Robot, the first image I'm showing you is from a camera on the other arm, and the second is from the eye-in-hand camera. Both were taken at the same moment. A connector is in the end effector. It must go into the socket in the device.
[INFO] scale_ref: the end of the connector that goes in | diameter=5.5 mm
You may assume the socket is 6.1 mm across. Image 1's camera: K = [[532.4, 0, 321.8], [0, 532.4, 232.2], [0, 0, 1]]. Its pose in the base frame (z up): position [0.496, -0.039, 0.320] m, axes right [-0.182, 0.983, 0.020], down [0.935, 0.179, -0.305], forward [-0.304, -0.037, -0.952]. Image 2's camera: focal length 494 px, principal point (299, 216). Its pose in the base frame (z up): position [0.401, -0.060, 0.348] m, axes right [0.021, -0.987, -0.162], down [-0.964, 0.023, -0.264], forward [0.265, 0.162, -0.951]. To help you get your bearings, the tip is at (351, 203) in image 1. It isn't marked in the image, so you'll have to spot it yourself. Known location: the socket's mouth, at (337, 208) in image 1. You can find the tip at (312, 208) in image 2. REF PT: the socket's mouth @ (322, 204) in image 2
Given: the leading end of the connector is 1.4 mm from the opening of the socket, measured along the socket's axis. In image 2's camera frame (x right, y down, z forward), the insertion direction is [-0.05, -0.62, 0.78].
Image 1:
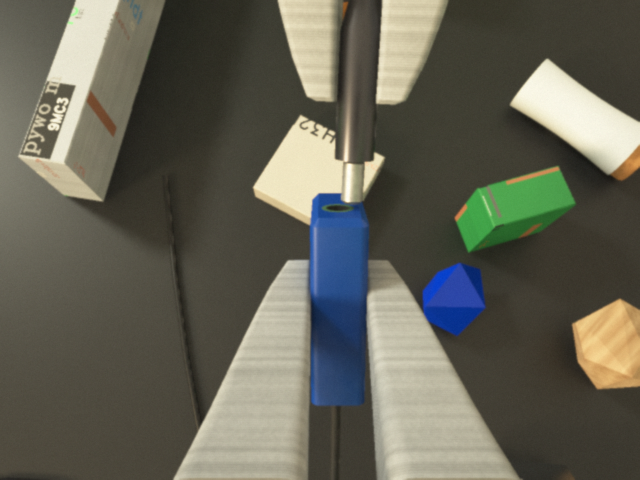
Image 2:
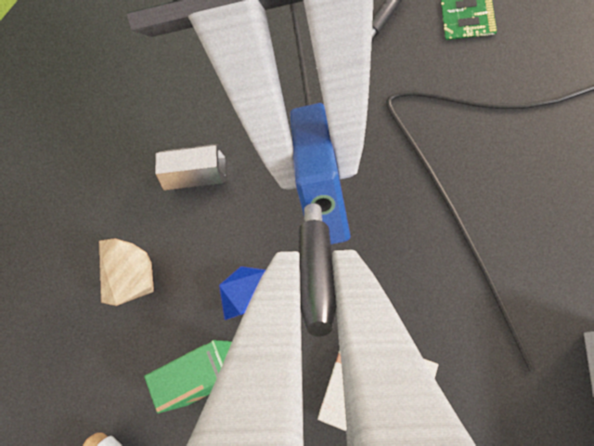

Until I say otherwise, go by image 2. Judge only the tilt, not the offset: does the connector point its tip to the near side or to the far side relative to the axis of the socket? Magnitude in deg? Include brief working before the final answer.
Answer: Tip at (312, 208)
30 mm back along its center line: (316, 276)
If it were straight, that would be at (320, 274)
The difference has a component of 2.1 px to the far side
At about 2.5 px/mm, that's 2.1 / 2.5 = 0.8 mm
Its back end leans asin(0.8 / 30) = 2° that way, so its tip points to the near side
Answer: 2° to the near side
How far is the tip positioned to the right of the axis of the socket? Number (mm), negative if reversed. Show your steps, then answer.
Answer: Tip at (312, 208), socket at (322, 204)
Gap along the axis ≈ 1.4 mm
Pushed straight in, it lands at (312, 206)
Its miss has a component of 10.6 px left
Scale that way ≈ 3.03 px/mm
Offset = 10.6 / 3.03 = 3.5 mm
Answer: -3.5
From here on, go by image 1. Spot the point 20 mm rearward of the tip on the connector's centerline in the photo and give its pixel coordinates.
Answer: (356, 122)
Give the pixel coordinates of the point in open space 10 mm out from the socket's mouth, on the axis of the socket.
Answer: (338, 169)
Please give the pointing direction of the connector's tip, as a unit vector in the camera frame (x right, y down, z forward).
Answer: [-0.04, 0.96, 0.26]
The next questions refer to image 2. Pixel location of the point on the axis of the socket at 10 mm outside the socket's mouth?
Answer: (325, 224)
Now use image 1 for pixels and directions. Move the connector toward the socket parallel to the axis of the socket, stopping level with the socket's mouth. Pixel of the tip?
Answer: (351, 208)
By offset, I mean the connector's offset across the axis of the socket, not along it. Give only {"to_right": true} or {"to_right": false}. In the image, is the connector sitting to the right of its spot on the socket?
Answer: {"to_right": true}
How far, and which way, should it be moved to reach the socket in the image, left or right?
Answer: 3.5 mm left
